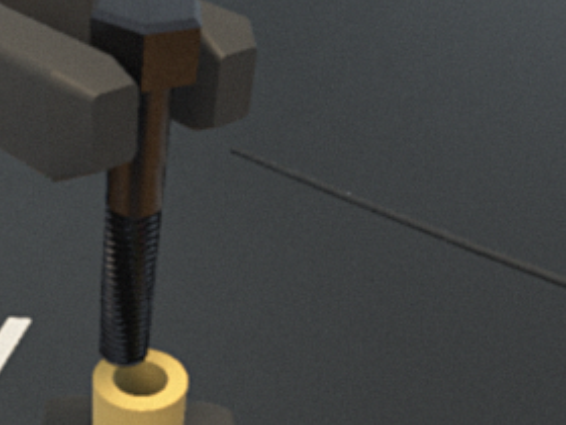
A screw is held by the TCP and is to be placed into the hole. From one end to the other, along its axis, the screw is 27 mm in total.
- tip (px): (123, 351)
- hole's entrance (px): (140, 378)
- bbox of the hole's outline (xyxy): [112, 360, 168, 397]
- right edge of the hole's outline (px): (168, 379)
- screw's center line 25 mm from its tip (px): (145, 34)
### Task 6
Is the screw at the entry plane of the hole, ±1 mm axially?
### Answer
yes
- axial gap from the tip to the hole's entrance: 0.3 mm
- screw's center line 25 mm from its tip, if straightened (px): (137, 26)
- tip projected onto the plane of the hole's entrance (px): (123, 354)
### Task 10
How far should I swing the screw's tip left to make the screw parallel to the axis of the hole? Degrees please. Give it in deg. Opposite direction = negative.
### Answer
-1
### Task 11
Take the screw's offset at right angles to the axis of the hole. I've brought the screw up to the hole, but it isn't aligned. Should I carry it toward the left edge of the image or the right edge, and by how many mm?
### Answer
The right edge, 1.4 mm
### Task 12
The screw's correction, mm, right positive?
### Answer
1.4 mm
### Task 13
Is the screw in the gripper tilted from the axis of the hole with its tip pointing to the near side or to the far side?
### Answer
far side
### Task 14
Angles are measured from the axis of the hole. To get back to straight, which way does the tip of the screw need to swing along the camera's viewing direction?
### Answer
Toward the camera
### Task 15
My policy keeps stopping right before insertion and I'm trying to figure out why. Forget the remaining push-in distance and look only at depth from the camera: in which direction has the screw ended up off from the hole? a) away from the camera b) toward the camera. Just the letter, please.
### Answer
a
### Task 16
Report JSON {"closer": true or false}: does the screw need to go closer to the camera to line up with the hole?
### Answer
{"closer": true}
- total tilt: 3°
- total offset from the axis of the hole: 3.1 mm
